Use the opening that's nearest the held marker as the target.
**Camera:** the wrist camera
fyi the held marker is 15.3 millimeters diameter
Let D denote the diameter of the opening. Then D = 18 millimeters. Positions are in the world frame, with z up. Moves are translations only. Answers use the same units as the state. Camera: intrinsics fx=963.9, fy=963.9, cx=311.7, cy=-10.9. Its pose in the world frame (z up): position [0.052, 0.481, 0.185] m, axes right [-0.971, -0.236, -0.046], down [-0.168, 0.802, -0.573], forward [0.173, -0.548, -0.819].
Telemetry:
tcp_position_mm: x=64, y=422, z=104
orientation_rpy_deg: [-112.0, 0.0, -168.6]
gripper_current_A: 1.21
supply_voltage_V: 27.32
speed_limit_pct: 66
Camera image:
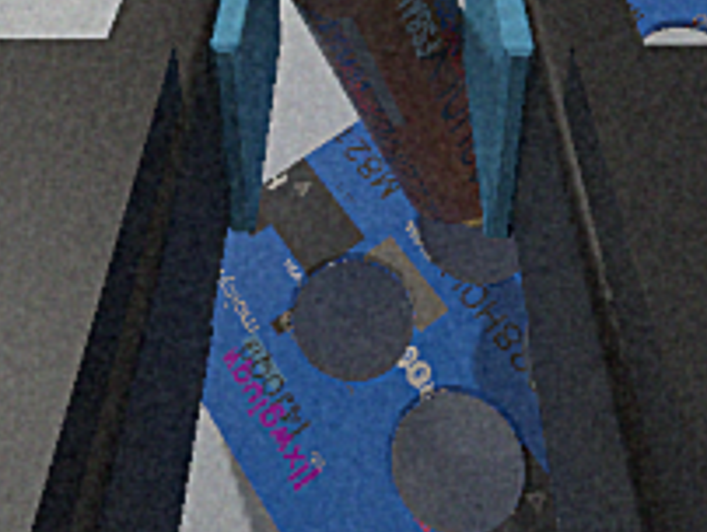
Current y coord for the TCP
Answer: 422 mm

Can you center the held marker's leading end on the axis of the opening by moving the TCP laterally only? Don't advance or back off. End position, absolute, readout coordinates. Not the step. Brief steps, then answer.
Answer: Now at x=64, y=422, z=104
Move by x=0, y=-1, z=0
x: 64 + 0 = 64
y: 422 - 1 = 421
z: 104 + 0 = 104
=> x=64, y=421, z=104
